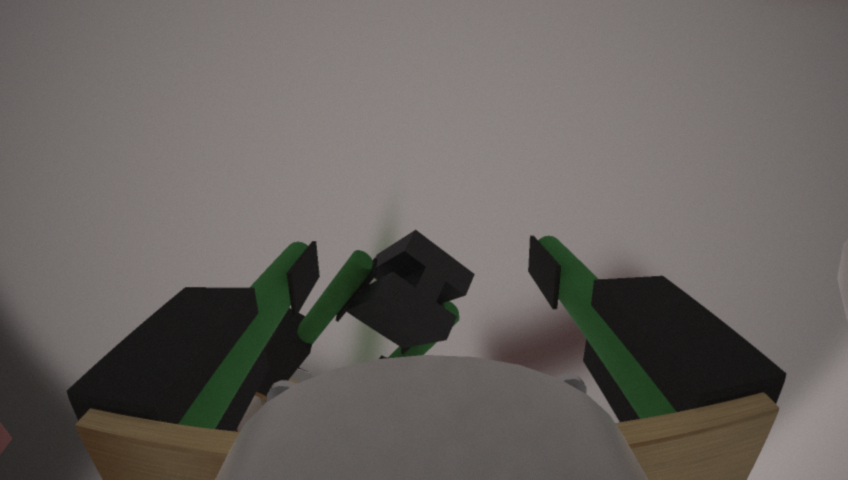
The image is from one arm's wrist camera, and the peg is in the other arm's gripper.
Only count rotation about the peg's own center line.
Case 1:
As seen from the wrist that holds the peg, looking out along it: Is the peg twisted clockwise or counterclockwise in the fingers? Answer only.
counterclockwise
